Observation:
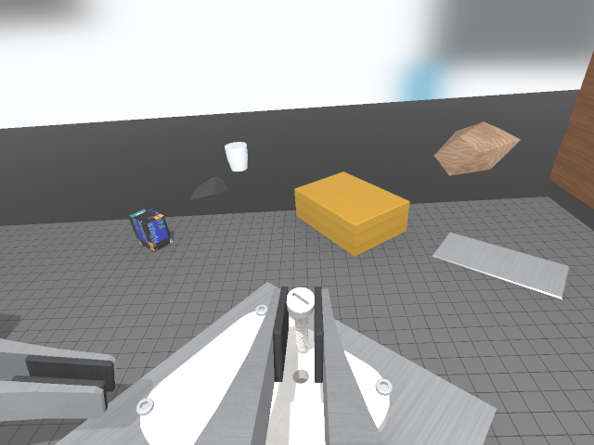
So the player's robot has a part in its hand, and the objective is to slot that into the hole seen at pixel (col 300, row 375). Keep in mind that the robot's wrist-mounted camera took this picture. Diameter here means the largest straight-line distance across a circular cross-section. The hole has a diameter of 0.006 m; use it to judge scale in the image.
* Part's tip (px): x=302, y=345
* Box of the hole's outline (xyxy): [293, 368, 308, 382]
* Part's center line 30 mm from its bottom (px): x=301, y=309
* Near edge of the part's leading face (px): x=303, y=351
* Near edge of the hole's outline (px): x=301, y=382
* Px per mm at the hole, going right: 2.6
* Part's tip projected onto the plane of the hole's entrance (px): x=303, y=352
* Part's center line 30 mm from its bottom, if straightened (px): x=297, y=290

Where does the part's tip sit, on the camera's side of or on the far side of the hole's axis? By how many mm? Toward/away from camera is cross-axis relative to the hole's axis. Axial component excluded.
Far side, 10 mm

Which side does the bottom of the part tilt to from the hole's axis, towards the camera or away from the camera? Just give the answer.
Away

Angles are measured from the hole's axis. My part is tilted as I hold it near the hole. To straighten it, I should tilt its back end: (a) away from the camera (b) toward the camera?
a
